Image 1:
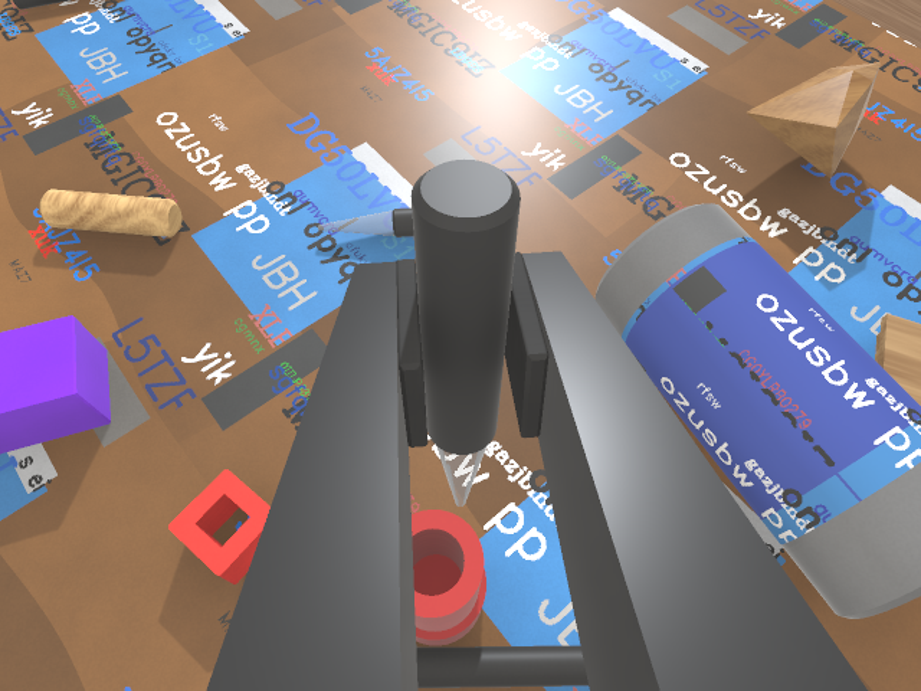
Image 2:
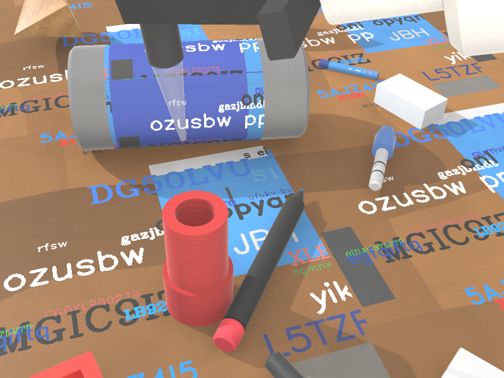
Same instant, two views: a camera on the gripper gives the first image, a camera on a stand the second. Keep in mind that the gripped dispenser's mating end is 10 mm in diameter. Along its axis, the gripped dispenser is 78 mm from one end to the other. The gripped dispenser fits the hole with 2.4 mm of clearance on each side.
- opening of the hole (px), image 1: (432, 561)
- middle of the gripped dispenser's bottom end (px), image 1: (460, 502)
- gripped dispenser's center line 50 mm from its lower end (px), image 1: (463, 351)
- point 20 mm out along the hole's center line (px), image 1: (429, 542)
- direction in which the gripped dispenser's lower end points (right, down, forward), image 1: [-0.02, 0.62, 0.78]
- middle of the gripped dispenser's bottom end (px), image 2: (183, 139)
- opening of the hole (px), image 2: (195, 212)
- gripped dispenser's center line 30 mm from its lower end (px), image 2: (166, 60)
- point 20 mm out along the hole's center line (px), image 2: (192, 169)
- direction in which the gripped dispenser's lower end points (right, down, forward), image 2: [0.11, 0.78, 0.61]
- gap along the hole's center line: 0.027 m
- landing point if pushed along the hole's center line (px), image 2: (187, 197)
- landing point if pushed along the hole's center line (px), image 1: (459, 533)

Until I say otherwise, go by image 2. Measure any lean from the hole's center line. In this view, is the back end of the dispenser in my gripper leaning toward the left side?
Yes

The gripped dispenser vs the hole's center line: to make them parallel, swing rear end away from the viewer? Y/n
no

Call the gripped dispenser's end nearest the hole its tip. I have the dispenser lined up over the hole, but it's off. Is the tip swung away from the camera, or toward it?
Toward the camera.

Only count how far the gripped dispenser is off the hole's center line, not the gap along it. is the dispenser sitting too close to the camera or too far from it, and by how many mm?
too far from the camera, 8 mm

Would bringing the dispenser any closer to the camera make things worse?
No

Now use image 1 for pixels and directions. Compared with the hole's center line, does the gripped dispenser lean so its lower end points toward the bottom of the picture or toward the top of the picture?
down
